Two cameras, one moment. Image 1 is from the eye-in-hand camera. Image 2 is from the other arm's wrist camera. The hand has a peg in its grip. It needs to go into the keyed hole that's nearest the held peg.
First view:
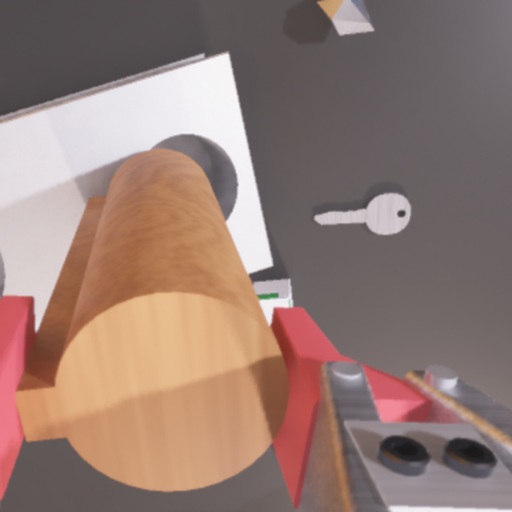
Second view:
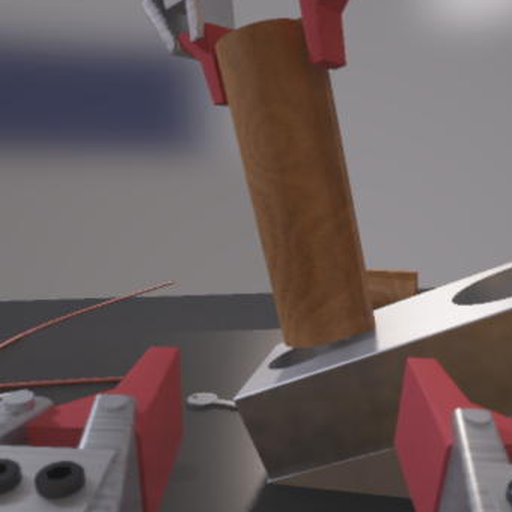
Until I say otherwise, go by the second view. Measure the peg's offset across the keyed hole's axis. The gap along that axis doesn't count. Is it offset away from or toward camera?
Toward

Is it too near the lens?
Yes

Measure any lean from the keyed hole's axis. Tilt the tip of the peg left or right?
Right

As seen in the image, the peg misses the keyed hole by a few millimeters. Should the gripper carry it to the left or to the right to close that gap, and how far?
To the left, 11.8 mm

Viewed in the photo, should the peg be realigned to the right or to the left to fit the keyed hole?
Left

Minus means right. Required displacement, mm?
11.8 mm
